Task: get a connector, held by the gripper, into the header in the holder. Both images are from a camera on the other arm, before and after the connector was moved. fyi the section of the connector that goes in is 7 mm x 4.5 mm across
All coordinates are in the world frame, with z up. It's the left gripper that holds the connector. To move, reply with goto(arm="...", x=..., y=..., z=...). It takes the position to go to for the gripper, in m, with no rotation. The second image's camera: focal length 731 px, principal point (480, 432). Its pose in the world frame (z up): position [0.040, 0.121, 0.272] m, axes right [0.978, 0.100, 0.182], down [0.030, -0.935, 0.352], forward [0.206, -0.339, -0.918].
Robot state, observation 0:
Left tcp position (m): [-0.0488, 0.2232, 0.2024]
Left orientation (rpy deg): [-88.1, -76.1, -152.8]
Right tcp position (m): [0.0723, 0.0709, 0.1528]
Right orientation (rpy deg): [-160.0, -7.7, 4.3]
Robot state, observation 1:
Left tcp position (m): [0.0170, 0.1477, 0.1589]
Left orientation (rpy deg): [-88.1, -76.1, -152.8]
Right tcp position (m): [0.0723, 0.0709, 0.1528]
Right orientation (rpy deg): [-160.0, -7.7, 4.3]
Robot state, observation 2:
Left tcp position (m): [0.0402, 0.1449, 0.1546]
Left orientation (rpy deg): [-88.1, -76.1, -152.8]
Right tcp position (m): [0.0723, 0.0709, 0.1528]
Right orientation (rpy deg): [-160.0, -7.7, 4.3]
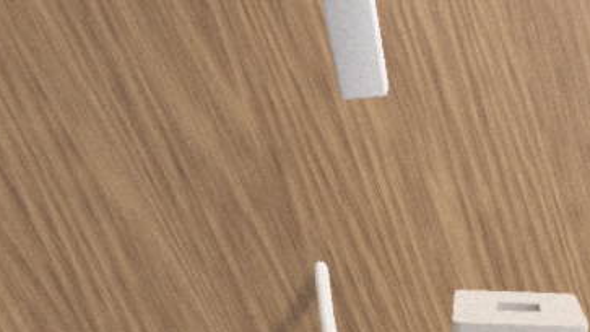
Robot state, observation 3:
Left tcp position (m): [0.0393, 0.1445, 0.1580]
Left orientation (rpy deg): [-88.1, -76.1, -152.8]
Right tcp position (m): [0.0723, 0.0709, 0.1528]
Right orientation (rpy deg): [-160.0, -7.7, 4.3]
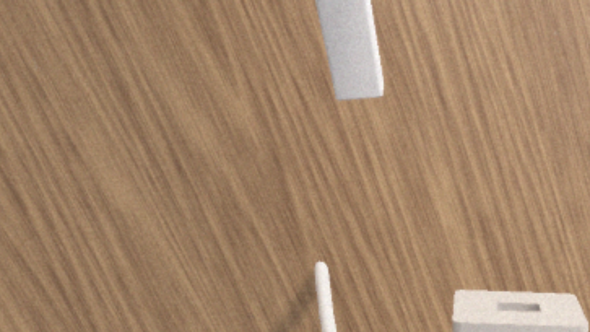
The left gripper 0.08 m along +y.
goto(arm="left", x=0.0393, y=0.2245, z=0.1580)
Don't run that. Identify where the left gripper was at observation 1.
[0.0170, 0.1477, 0.1589]
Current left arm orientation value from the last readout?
[-88.1, -76.1, -152.8]
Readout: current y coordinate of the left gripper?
0.1445 m
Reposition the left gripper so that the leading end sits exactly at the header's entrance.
goto(arm="left", x=0.0661, y=0.1149, z=0.1638)
